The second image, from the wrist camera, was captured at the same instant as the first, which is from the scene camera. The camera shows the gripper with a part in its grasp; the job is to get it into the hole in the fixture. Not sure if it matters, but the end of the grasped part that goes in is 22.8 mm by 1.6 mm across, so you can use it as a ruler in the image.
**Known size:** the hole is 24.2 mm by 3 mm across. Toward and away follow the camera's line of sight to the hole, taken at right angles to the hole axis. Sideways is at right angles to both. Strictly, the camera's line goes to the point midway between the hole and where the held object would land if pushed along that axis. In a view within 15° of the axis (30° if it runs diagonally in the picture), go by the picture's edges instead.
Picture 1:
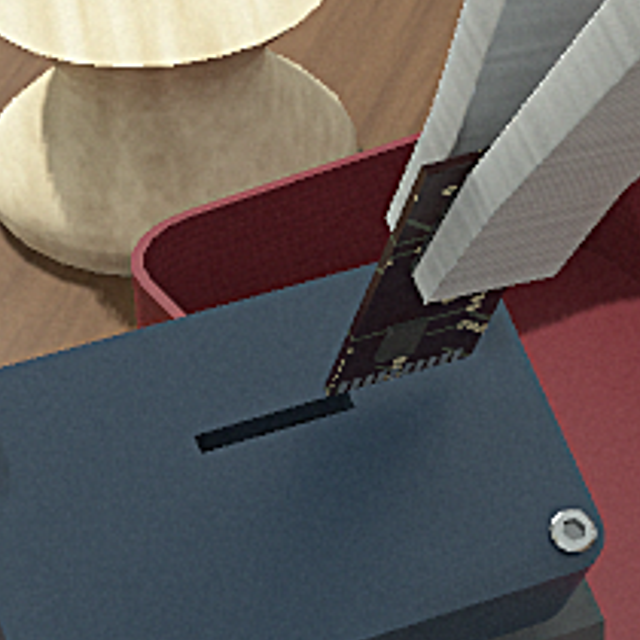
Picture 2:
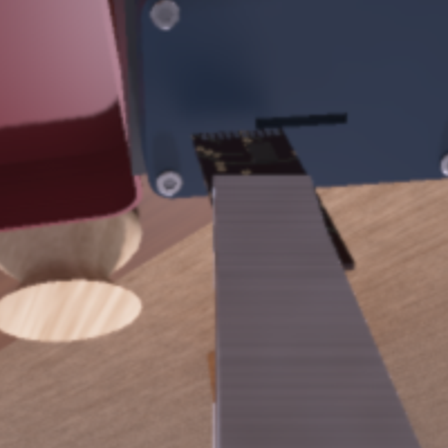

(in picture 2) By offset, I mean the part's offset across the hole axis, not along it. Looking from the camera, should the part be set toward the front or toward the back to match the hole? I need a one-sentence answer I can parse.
It should be set toward the back.
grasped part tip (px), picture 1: (397, 372)
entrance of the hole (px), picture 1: (275, 421)
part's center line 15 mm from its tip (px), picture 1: (420, 325)
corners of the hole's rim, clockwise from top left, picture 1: (193, 435), (347, 390), (355, 408), (201, 453)
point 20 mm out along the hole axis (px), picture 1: (298, 361)
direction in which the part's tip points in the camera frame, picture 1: [-0.19, 0.40, 0.90]
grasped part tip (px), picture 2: (237, 133)
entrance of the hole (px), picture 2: (301, 121)
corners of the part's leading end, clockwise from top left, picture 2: (191, 133), (282, 128), (281, 134), (191, 139)
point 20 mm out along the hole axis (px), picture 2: (322, 153)
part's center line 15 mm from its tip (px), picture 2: (247, 159)
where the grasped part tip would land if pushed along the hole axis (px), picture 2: (232, 124)
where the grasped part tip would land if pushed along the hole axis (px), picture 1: (389, 390)

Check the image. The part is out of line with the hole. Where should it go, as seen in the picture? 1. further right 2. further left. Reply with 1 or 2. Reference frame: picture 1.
2

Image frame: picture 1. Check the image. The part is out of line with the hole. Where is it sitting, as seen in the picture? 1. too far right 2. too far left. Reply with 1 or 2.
1
